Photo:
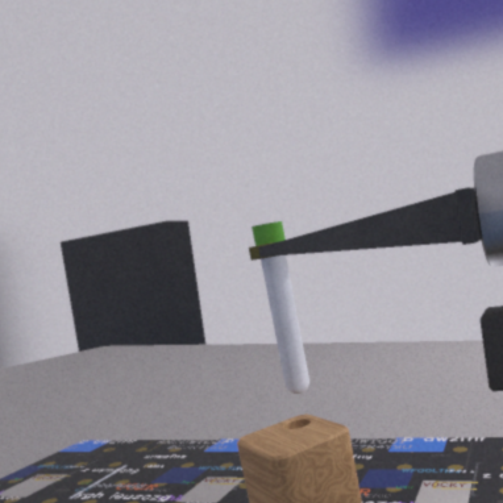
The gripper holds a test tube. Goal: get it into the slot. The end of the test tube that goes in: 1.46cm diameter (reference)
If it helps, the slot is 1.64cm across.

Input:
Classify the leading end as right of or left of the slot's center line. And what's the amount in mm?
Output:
right, 5 mm

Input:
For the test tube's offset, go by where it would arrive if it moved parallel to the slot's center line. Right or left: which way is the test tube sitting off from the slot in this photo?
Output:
right

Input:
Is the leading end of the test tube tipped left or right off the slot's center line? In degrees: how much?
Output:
0 degrees

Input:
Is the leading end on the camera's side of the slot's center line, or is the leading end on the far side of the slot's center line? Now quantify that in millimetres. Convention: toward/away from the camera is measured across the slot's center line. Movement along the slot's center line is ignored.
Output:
Unclear from this view: probably between 5 mm to the camera's side and 6 mm to the far side. I'd look again from closer, or from another side.

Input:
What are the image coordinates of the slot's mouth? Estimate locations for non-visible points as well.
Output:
(297, 423)

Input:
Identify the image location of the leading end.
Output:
(299, 393)

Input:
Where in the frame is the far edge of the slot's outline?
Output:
(296, 419)

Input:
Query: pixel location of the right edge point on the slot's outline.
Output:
(310, 420)

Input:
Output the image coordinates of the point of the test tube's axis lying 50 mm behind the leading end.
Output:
(283, 311)

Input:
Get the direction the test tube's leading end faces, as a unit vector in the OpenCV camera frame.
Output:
[0.17, 0.97, 0.16]

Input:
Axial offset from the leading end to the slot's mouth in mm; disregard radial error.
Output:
19 mm

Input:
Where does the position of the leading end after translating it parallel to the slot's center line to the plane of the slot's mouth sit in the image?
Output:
(305, 423)

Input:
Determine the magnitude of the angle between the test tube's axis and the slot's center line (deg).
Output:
0 degrees
